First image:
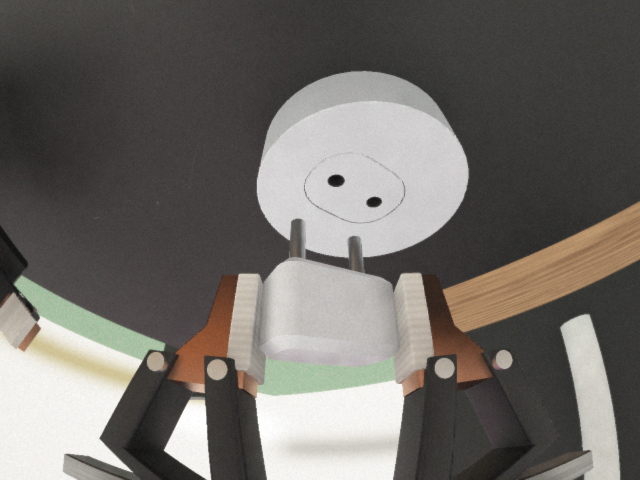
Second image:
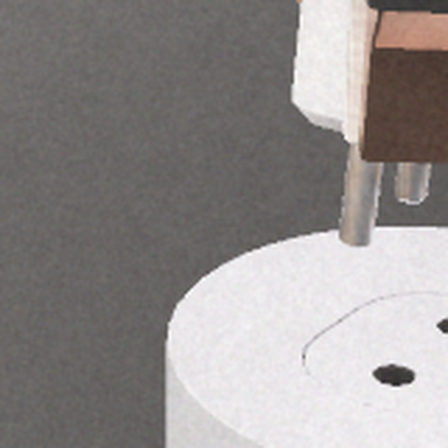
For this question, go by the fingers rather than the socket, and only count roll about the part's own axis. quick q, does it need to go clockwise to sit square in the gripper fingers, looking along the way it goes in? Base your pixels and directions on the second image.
no
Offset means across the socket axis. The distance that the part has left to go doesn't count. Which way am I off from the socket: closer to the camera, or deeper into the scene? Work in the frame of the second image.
Closer to the camera.
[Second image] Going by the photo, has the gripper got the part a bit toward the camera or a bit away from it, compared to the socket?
A bit toward the camera, 13 mm.
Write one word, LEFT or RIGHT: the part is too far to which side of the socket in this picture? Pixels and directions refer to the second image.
LEFT
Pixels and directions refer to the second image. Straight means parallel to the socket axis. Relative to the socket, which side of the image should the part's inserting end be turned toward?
Right
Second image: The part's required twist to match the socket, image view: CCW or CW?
CW
